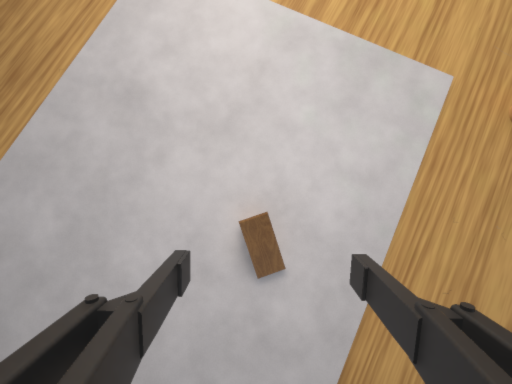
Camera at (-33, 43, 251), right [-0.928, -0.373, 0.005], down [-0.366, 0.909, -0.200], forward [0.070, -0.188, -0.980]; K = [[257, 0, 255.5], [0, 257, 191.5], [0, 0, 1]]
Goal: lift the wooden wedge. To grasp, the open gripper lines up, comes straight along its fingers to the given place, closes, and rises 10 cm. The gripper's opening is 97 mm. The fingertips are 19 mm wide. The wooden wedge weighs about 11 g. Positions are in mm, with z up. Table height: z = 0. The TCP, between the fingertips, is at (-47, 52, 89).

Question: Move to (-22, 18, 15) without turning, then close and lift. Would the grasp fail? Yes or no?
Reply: No

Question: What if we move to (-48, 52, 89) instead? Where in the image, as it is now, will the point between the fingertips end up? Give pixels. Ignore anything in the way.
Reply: (272, 267)

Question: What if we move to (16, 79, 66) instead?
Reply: (169, 266)

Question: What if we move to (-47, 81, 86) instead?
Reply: (251, 313)

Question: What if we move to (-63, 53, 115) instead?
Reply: (302, 285)
